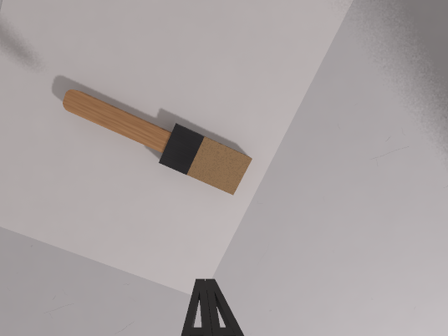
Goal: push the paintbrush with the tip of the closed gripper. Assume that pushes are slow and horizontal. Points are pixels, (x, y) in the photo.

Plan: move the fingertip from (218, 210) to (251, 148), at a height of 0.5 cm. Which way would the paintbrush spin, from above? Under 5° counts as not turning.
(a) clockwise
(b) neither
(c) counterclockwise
c
